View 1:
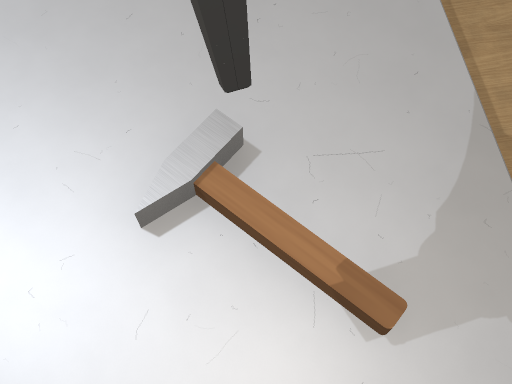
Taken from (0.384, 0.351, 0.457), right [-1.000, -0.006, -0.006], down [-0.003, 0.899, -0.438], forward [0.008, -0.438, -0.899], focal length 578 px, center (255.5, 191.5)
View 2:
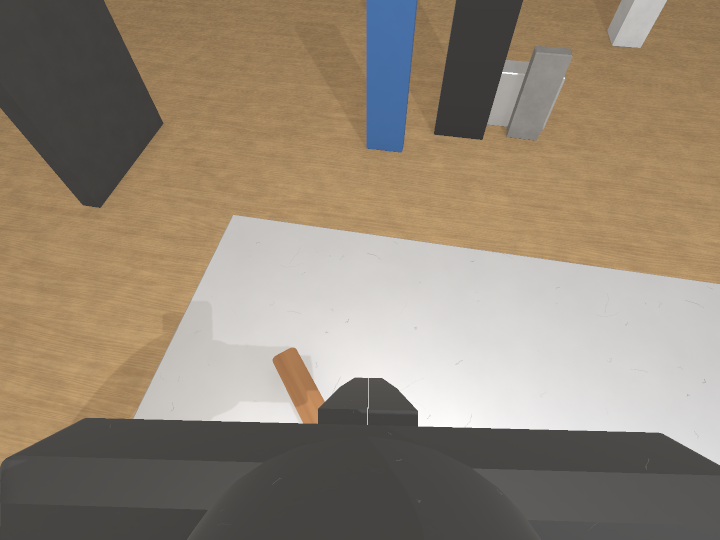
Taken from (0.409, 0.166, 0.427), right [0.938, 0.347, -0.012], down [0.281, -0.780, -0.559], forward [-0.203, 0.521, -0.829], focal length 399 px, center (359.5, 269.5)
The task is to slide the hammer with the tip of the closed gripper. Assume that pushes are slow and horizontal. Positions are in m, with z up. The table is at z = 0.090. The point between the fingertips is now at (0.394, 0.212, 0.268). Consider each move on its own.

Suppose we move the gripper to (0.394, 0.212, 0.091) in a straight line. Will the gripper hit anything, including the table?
Yes.

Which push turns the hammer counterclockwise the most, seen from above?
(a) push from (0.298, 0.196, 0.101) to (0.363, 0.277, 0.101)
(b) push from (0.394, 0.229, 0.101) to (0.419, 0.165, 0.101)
(b)

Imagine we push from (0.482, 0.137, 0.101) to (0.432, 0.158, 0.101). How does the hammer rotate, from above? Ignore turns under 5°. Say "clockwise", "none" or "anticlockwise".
none

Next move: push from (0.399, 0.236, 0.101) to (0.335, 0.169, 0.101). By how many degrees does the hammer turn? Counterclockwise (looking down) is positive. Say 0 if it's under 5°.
47

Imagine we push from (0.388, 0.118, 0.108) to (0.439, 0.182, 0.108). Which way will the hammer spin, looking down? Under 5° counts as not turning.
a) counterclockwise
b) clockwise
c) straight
c

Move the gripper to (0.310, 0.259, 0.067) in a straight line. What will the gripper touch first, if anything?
The hammer

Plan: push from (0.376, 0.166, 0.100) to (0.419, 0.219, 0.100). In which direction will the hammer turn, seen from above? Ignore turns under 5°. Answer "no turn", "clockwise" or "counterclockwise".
clockwise

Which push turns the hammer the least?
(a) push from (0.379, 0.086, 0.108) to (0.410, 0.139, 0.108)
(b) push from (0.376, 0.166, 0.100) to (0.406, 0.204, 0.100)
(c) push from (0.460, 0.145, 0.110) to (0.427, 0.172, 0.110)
(a)

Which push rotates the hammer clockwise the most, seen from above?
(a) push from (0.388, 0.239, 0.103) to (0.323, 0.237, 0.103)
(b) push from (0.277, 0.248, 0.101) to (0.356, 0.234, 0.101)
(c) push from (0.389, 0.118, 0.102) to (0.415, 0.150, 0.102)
(b)

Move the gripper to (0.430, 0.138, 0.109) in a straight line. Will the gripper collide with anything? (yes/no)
yes
